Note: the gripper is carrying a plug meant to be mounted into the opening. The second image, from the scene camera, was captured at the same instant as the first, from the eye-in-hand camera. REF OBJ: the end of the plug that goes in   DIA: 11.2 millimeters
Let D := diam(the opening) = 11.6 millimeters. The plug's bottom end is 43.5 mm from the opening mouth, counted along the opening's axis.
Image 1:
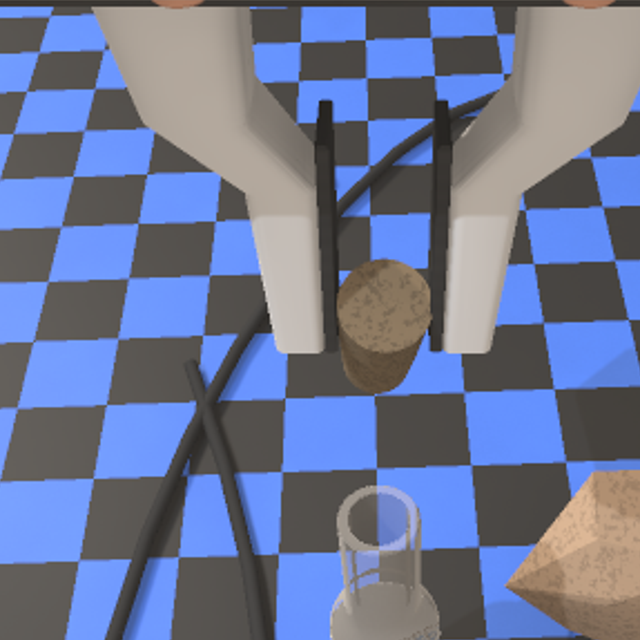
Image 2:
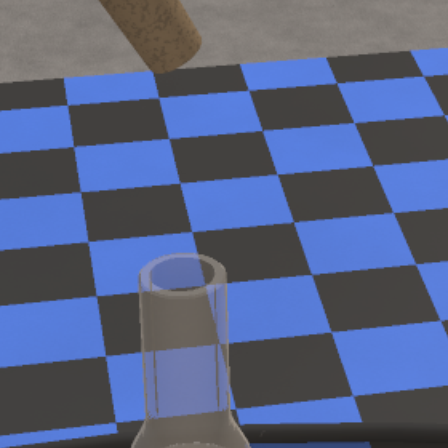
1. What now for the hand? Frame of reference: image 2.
Tilt the plug's top 27.3° right and 6.4° away from the camera, pivoting on its bottom. Move the plug 0.9 mm away from the camera. Then guide it straight in.
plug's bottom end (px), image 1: [376, 360]
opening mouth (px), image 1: [378, 518]
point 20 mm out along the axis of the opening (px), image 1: [375, 454]
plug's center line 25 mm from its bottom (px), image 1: [383, 313]
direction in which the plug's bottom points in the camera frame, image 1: [-0.04, 0.15, 0.99]
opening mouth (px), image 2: [182, 274]
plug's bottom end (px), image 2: [175, 53]
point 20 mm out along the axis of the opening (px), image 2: [178, 174]
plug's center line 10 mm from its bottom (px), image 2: [145, 7]
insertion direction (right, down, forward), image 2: [-0.01, 0.89, 0.46]
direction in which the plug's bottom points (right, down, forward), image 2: [0.43, 0.72, 0.54]
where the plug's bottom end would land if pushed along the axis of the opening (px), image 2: [184, 276]
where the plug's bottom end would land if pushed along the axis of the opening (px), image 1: [384, 517]
